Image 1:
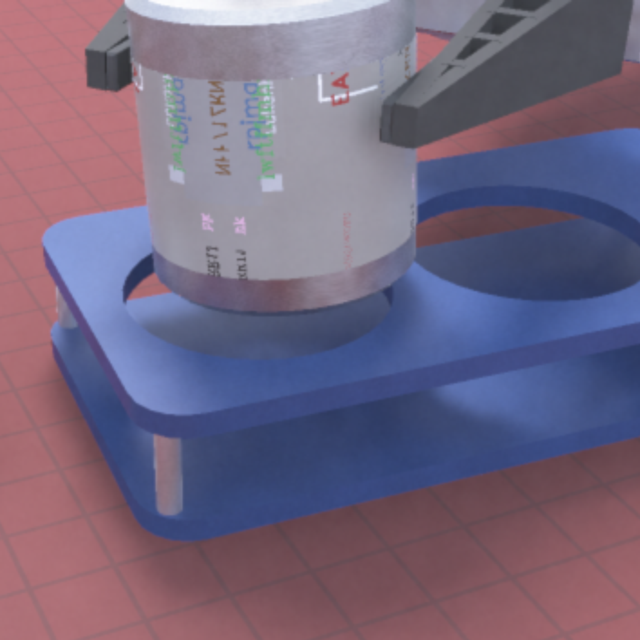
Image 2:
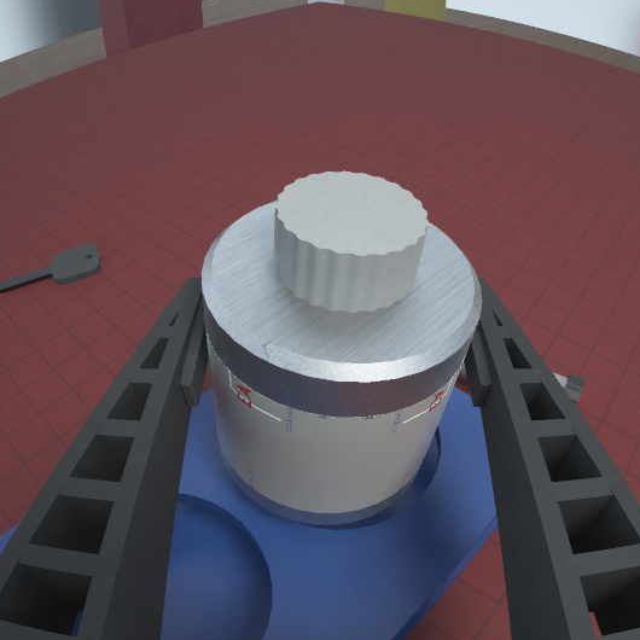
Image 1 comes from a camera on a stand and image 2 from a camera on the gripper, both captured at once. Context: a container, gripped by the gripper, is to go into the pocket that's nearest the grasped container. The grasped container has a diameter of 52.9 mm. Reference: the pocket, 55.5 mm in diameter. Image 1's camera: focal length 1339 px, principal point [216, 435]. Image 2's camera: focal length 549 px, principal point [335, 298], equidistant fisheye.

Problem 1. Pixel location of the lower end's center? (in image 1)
[284, 263]

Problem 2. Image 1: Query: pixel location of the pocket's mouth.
[257, 288]

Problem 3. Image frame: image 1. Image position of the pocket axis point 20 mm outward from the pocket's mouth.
[258, 198]

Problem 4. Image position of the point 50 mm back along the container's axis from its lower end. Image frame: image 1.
[270, 12]

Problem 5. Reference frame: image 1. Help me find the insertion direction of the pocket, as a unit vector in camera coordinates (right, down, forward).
[0.01, 0.82, 0.57]

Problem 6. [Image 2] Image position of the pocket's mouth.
[338, 437]

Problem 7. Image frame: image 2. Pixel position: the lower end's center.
[321, 435]

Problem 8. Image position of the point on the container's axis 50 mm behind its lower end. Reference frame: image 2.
[341, 290]

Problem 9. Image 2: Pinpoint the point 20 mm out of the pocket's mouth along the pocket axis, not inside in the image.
[339, 390]

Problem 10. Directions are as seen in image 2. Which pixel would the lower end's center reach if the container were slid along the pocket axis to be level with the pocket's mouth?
[322, 447]

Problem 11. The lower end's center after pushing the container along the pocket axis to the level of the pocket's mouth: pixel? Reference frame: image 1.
[283, 286]

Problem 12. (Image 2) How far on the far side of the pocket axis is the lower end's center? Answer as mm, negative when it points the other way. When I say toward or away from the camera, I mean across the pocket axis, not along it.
-3.1

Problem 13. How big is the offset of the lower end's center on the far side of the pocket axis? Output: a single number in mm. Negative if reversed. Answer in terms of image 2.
-3.1

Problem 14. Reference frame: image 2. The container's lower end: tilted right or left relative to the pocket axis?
Left

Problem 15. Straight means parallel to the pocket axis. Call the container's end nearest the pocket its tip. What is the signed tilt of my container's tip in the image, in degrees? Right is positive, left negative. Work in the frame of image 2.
-5°

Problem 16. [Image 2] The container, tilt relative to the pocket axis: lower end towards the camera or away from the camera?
Away

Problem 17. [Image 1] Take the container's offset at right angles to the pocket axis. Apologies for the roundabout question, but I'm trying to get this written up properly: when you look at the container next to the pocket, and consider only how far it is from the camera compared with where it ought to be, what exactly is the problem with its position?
It's too far from the camera

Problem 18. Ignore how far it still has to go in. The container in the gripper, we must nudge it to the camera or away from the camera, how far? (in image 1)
To the camera, 0.9 mm.

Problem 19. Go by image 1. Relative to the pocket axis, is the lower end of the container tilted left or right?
Right

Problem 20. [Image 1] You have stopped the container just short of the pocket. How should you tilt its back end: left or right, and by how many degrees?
Right, 4°
